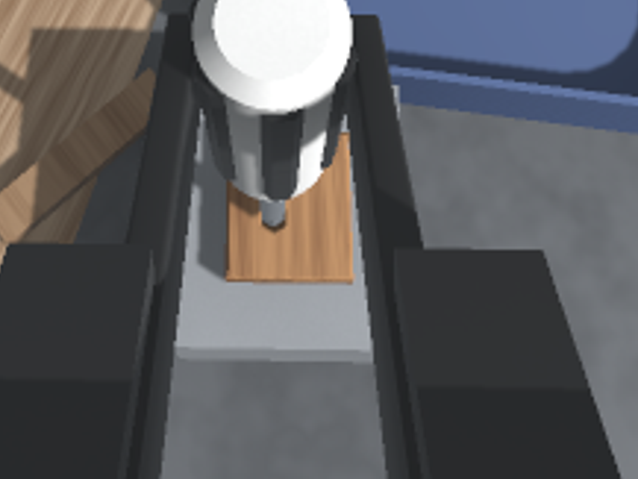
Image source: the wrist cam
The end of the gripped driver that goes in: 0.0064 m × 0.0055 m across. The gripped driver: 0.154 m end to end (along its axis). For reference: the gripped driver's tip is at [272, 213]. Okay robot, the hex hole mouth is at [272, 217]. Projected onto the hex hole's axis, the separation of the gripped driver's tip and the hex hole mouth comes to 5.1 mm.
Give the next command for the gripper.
It's lined up and straight, so slide it straight in.

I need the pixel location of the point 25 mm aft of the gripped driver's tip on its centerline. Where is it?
[272, 195]

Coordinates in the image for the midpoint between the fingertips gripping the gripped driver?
[273, 61]

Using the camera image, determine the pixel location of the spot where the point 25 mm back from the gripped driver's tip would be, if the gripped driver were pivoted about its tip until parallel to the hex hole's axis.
[272, 196]

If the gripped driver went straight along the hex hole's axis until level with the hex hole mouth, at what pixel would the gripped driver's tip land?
[272, 216]

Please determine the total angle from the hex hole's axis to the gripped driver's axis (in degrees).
0
